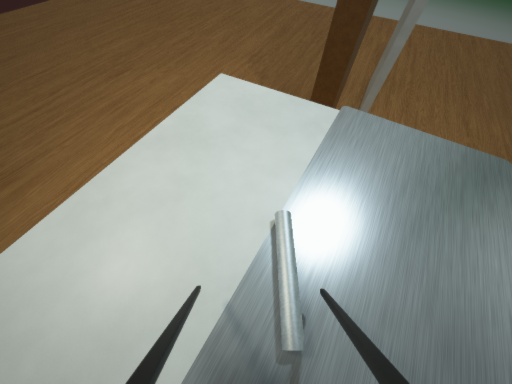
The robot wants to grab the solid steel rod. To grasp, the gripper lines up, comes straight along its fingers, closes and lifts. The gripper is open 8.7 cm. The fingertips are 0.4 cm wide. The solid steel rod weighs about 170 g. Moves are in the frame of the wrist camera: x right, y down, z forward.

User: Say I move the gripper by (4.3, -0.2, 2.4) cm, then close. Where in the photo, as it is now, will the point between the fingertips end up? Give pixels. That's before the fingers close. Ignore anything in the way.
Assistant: (311, 274)

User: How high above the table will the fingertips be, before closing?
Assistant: 0.8 cm

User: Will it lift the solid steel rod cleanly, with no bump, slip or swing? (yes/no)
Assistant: yes
